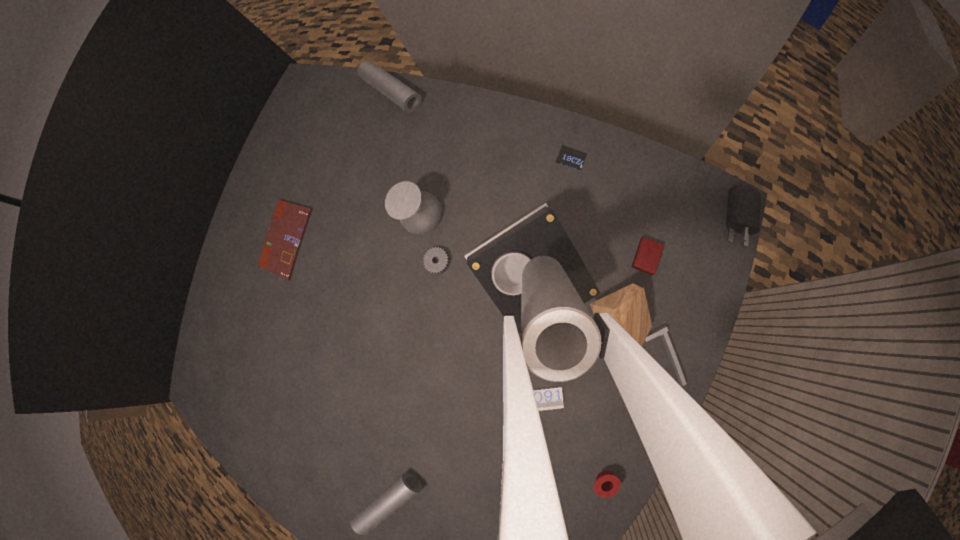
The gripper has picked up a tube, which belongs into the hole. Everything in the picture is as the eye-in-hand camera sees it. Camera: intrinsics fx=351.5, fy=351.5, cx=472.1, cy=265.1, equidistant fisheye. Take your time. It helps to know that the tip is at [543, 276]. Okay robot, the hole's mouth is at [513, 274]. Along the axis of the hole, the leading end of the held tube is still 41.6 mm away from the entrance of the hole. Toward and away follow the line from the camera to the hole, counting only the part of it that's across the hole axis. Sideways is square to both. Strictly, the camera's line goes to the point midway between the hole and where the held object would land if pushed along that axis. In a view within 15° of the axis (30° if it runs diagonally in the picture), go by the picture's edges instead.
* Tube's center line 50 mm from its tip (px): [547, 294]
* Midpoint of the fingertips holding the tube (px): [555, 327]
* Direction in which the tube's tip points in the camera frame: [0.14, -0.17, 0.98]
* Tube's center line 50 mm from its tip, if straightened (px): [559, 300]
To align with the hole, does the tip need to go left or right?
Left
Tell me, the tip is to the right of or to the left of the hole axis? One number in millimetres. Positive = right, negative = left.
19
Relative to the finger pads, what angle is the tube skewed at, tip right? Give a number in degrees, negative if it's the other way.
8.1
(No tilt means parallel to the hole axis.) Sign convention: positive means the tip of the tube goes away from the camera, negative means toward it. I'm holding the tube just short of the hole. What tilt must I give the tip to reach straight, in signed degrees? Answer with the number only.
-8.1
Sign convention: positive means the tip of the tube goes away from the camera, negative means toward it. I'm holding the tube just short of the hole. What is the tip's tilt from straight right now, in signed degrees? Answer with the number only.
8.1
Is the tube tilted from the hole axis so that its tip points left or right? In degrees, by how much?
Right, 4.9°
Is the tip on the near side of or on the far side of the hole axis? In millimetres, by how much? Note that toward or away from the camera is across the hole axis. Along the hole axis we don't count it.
Near side, 1 mm
